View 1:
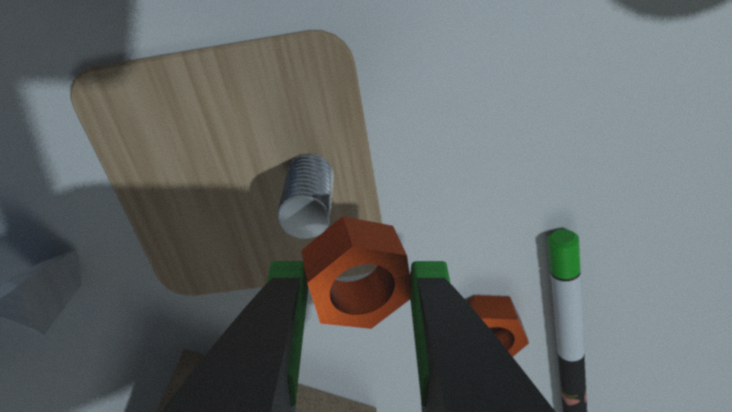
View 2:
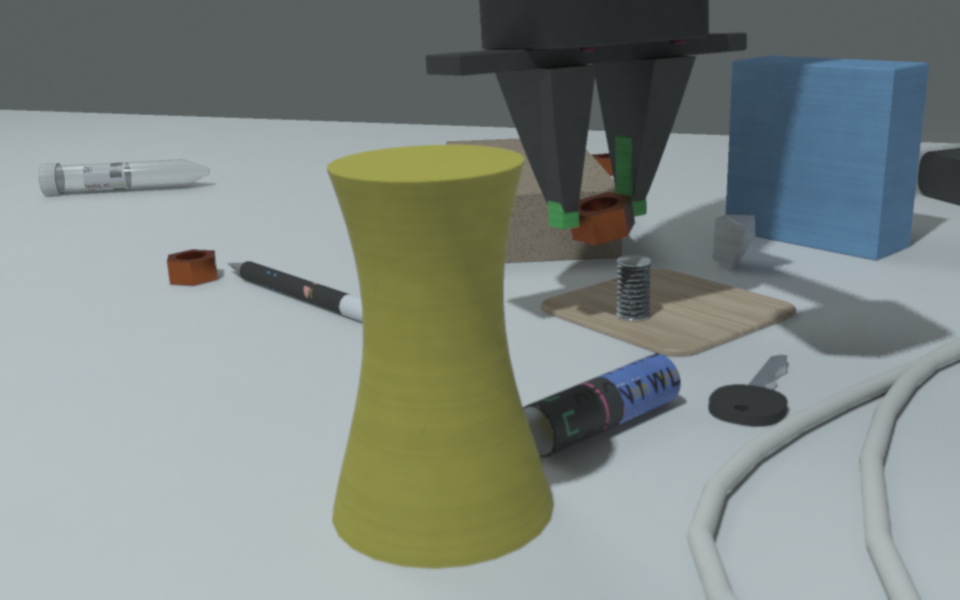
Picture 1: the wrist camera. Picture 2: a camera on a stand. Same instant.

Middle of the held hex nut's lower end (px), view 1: (351, 257)
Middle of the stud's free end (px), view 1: (303, 218)
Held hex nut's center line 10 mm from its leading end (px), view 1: (362, 289)
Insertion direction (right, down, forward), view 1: [0.00, -0.55, 0.83]
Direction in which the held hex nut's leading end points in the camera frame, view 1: [-0.22, -0.54, 0.81]
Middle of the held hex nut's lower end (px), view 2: (604, 232)
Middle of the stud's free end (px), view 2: (633, 259)
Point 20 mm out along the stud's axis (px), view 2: (634, 202)
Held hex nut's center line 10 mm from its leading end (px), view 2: (599, 204)
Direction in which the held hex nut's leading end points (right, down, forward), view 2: [0.22, 0.89, 0.40]
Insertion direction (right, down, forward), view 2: [0.03, 0.95, 0.32]
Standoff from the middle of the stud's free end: 11.0 mm
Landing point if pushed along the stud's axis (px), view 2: (604, 263)
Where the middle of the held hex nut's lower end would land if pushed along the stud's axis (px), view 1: (352, 227)
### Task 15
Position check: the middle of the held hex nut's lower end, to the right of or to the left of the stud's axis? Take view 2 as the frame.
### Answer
Left
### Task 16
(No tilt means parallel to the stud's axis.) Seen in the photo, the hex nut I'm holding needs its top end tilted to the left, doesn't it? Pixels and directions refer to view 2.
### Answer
No
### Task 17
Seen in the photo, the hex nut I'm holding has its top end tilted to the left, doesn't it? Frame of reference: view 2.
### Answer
Yes
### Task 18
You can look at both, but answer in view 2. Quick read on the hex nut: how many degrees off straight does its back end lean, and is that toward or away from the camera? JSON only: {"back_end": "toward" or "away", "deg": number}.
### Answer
{"back_end": "toward", "deg": 7}
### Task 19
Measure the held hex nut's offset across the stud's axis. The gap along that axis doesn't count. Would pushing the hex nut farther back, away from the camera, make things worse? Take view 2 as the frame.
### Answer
No
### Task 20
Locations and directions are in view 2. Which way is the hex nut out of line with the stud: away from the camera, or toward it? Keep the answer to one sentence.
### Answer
It is out of line toward the camera.
